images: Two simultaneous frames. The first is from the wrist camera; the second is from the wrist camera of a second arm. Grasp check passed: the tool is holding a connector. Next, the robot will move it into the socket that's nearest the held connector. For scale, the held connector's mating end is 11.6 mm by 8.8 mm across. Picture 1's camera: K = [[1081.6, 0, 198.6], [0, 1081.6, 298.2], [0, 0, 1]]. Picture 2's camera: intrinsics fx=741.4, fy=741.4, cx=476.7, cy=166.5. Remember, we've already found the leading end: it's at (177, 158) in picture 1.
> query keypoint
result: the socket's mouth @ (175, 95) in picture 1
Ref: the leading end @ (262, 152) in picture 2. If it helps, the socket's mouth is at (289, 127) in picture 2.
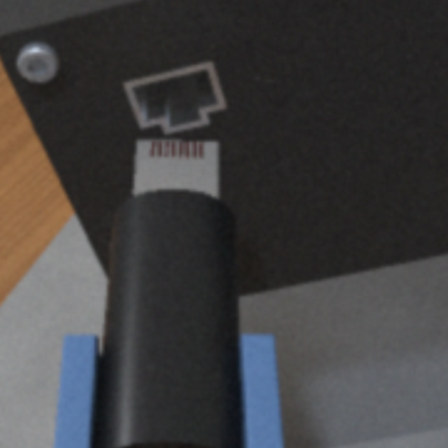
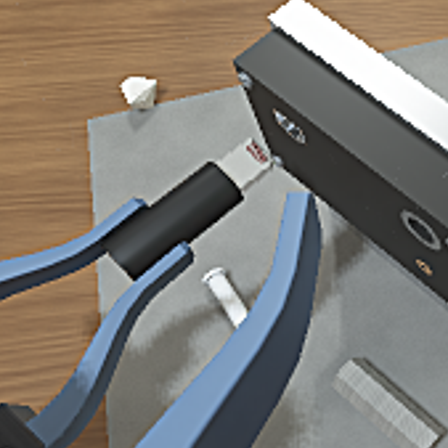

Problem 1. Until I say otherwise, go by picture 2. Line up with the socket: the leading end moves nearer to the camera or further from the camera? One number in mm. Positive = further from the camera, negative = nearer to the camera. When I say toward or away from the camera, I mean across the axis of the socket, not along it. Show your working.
Picture 2: leading end at (262, 152), socket at (289, 127)
Picture 1: leading end at (177, 158), socket at (175, 95)
Let g be the gap along the axis, d the offset away from picture 2's camera, and s the offset downward in picture 2
s ≈ 0.6 mm
In picture 2 it looks 12.7 mm out along the axis: 0.96 g + 0.27 d = 12.7
In picture 1 it looks 9.0 mm out along the axis: 0.6 g + 0.77 d + 0.24 s = 9.0
Solving: g = 12.8 mm, d = 1.5 mm
=> -1.5
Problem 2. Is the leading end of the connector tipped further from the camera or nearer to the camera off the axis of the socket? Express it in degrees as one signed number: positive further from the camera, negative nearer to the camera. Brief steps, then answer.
If it were straight, the connector would be seen about 77° from end-on
It's seen about 76° from end-on
Its back end leans 77 - 76 = 1° nearer to the camera, so its leading end points further from the camera
=> 1
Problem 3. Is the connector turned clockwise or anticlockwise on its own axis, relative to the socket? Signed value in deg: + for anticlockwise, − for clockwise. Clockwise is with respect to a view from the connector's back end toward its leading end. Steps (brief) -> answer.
Across its leading end, its midline runs from (250, 140) to (274, 164)
Matched to the socket, that would run from (251, 143) to (273, 162)
So it's rolled about 16° clockwise
=> -16
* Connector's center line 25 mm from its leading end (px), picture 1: (173, 277)
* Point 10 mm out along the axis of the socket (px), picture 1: (176, 136)
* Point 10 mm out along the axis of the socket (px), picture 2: (268, 145)
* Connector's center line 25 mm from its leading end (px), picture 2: (202, 199)
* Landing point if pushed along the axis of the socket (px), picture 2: (290, 129)
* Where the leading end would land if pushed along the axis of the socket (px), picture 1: (176, 105)
